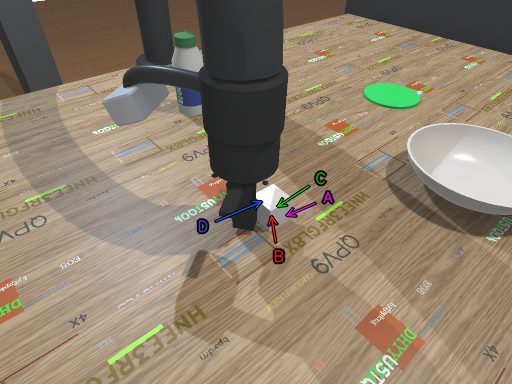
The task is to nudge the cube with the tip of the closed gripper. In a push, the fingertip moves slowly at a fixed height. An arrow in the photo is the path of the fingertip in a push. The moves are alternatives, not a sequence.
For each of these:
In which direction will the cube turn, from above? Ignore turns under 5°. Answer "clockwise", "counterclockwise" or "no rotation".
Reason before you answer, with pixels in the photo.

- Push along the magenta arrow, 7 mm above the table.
Center of mass: (271, 207)
Path: (315, 203) to (287, 215)
Looking along the push, its line passes 11 mm left of the center of mass.
Pushing on the left turns it clockwise.
Answer: clockwise

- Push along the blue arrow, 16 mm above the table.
Center of mass: (271, 207)
Path: (215, 221) to (261, 201)
Looking along the push, its line passes 11 mm left of the center of mass.
Pushing on the left turns it clockwise.
Answer: clockwise
